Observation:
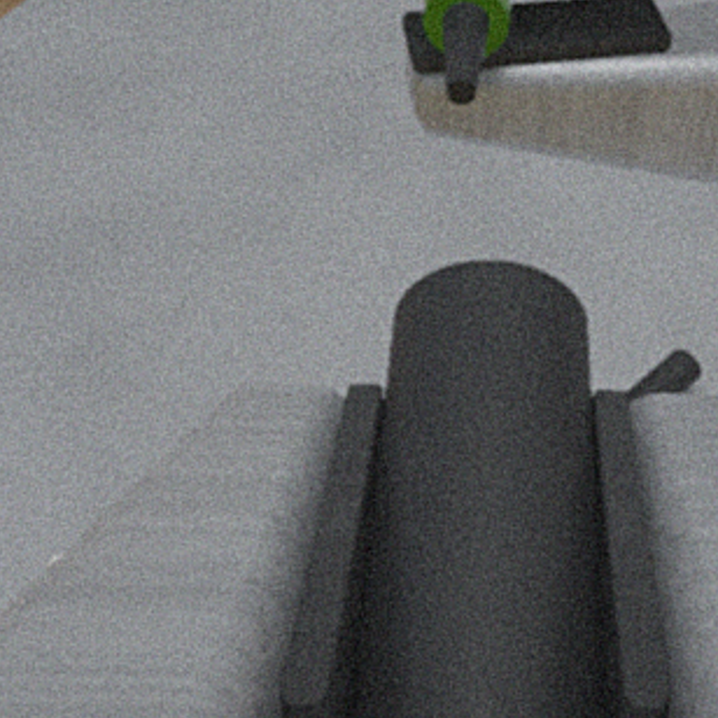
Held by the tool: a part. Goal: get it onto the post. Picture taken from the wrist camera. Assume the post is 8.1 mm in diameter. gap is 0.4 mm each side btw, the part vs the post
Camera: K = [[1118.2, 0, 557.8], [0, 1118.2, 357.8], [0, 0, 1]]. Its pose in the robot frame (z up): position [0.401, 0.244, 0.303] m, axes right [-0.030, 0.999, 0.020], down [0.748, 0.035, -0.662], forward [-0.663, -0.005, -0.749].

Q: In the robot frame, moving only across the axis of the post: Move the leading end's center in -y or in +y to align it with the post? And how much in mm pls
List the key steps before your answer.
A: Move right ≈ -3.0 mm, along [-0.05, 1.00, -0.07]
Move away from the camera ≈ 0.2 mm, along [-0.02, -0.08, -1.00]
y: -3.0 × 1.0 + 0.2 × -0.08 = -3.0 mm
Answer: 3.0 mm -y
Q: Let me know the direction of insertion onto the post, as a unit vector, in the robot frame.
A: [-1.00, -0.04, 0.02]
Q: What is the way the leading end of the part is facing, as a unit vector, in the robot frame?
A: [-1.00, -0.04, 0.01]
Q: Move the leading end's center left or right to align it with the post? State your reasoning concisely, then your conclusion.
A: Leading end at x=491, y=326, post at x=461, y=92
Gap along the axis ≈ 25.0 mm
Pushed straight on, it lands at x=498, y=93
Its miss has a component of 37.6 px right
Scale that way ≈ 12.57 px/mm
Offset = 37.6 / 12.57 = 3.0 mm
Answer: Left
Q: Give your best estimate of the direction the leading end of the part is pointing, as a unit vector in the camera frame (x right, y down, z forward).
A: [-0.01, -0.76, 0.65]
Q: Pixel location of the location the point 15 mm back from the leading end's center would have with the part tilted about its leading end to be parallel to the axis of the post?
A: x=485, y=522
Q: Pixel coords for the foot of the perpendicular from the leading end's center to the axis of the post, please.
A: x=445, y=325
